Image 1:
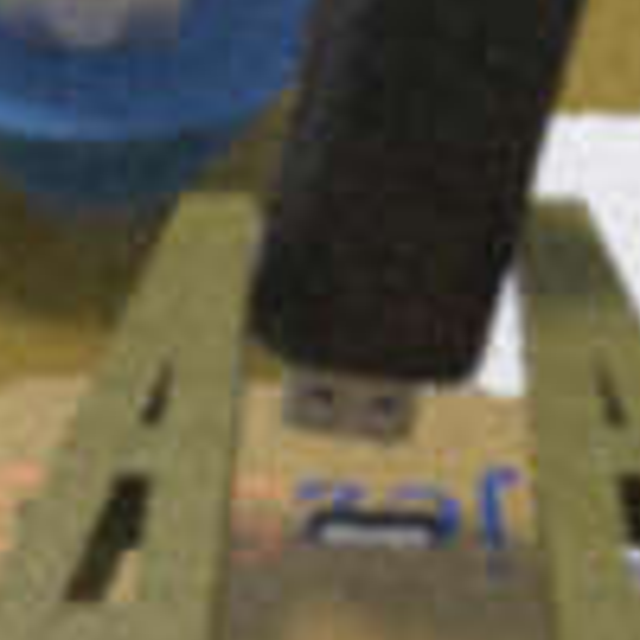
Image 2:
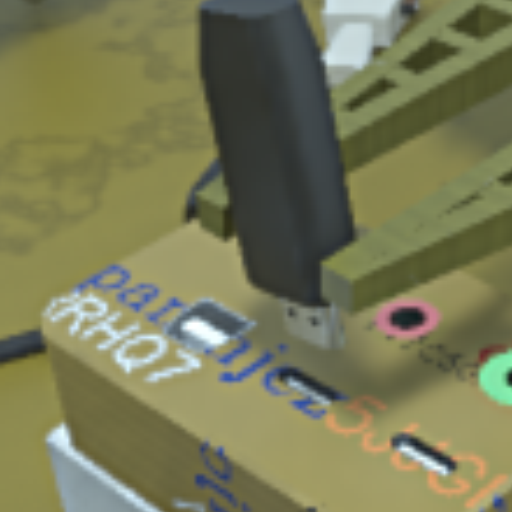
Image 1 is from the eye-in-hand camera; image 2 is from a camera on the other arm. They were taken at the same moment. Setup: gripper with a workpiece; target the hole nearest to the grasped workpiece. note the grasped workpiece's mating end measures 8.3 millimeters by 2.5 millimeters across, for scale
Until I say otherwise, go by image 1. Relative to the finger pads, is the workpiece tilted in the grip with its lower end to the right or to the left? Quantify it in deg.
11° left
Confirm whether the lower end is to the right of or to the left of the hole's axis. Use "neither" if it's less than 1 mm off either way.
Left
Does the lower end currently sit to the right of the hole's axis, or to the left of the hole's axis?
Left
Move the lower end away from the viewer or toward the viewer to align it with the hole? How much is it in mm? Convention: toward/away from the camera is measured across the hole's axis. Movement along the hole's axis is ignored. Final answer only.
0.2 mm away
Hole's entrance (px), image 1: [376, 525]
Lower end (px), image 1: [344, 426]
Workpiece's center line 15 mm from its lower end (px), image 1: [392, 226]
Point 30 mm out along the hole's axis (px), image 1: [404, 118]
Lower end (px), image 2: [316, 337]
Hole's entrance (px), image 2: [306, 386]
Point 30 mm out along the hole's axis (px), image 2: [282, 156]
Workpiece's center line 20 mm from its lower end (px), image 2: [282, 173]
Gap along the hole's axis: 7.9 mm
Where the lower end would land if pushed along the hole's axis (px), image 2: [322, 394]
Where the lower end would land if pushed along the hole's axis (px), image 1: [338, 525]
